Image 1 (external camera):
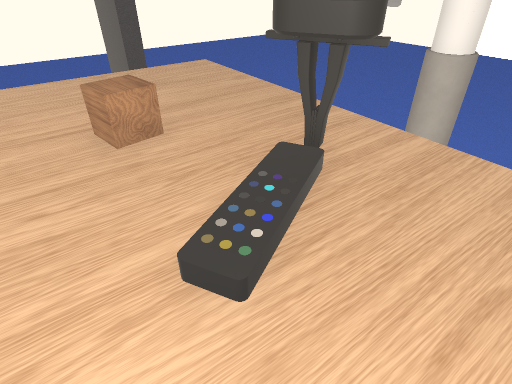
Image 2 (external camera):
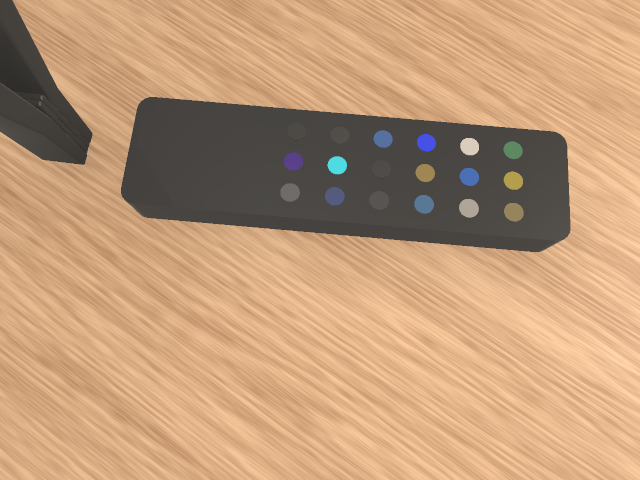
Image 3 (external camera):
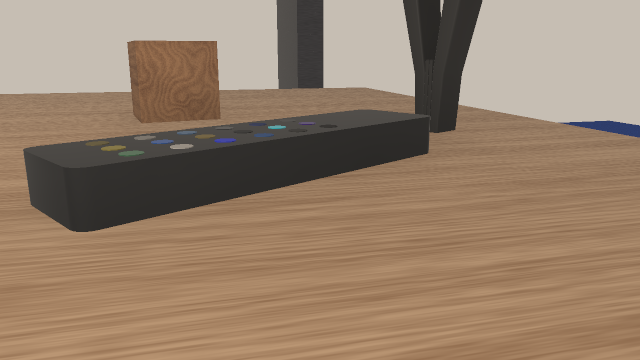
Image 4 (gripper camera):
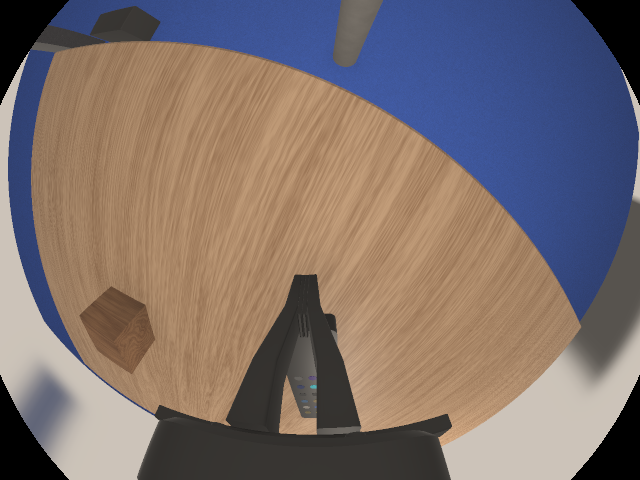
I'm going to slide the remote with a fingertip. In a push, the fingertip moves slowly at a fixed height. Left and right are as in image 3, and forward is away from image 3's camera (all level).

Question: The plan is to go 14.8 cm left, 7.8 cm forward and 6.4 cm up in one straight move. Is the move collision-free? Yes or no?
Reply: Yes
